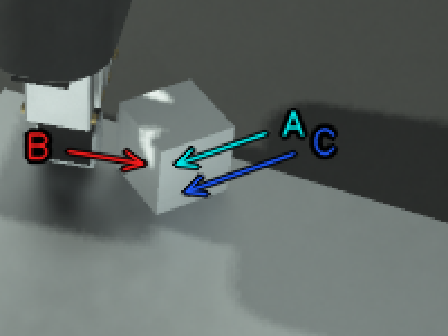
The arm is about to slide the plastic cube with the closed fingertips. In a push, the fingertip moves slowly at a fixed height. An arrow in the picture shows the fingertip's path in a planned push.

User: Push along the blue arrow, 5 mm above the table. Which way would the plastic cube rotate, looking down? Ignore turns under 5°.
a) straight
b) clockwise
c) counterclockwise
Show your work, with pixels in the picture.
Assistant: The push goes from (293, 153) to (186, 191).
In the picture, it goes mostly left.
The center of mass is at (173, 146). Projected to the push's height, it's at (171, 168).
The push's line passes below the center of mass.
Pushing left, below the center of mass, turns it clockwise.
Answer: b
